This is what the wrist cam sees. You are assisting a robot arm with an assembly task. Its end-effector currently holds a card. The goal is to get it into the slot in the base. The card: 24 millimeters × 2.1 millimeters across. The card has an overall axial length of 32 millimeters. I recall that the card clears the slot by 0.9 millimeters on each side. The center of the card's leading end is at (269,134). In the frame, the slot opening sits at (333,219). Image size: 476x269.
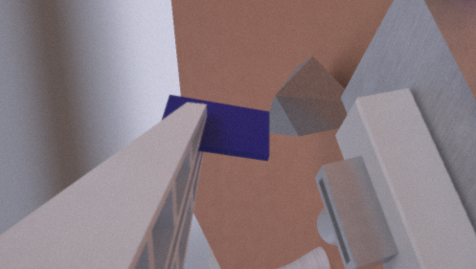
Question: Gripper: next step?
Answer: Tilt the card's tail end 21° down in the image and 6° towards the camera, pivoting on its leading end. Turn it 28° clockwise, as seen from its tail end. Shift the card 29.2 mm down in the image and 10.6 mm towards the camera. Then guide it straight in.
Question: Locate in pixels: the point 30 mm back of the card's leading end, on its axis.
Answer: (169,119)
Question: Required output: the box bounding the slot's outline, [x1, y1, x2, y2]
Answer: [318, 177, 350, 264]
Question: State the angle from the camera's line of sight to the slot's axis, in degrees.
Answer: 70°
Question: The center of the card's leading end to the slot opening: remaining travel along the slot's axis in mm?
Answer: 11.1 mm
